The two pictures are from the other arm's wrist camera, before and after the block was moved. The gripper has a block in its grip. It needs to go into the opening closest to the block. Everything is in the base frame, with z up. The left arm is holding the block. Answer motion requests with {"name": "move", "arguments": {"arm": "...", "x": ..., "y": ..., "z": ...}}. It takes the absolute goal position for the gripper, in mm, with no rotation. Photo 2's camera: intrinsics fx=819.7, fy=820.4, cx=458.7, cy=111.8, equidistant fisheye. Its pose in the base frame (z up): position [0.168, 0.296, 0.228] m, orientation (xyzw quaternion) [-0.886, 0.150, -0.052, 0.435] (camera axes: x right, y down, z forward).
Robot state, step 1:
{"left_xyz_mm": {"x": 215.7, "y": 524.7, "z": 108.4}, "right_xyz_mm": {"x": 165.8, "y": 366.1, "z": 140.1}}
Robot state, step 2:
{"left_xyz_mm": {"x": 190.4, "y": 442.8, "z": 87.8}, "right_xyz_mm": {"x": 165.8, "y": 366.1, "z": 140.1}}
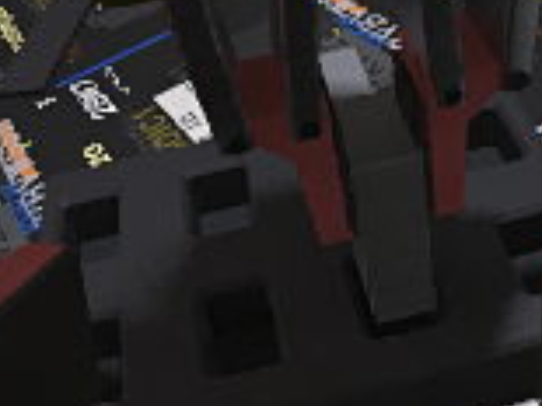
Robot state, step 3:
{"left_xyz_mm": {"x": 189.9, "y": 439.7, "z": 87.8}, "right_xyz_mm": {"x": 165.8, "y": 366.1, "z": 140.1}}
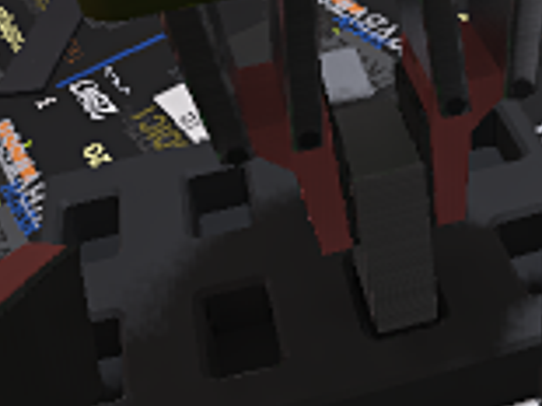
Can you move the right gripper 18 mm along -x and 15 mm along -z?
{"name": "move", "arguments": {"arm": "right", "x": 147.8, "y": 366.1, "z": 125.1}}

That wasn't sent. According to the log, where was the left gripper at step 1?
{"x": 215.7, "y": 524.7, "z": 108.4}
